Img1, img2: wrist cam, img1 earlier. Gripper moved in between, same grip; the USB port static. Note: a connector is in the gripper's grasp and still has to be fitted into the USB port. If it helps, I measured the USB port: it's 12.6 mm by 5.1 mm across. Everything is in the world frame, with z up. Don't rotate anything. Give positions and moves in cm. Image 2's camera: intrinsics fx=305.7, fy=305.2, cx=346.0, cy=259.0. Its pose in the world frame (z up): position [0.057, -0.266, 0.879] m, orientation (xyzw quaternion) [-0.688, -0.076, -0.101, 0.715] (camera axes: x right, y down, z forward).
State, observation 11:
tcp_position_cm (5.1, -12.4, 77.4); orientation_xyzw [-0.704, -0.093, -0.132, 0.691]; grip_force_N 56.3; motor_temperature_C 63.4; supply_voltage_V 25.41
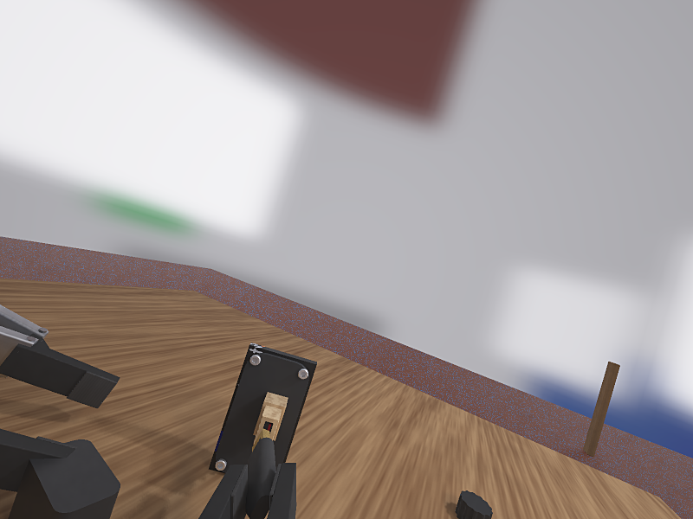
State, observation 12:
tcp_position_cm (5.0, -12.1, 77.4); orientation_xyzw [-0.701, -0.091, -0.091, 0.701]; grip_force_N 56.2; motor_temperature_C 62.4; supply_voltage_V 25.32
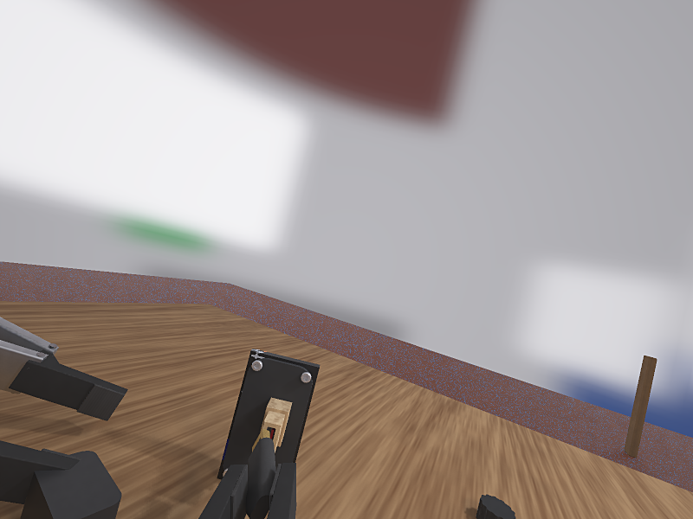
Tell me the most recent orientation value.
[-0.701, -0.091, -0.091, 0.701]
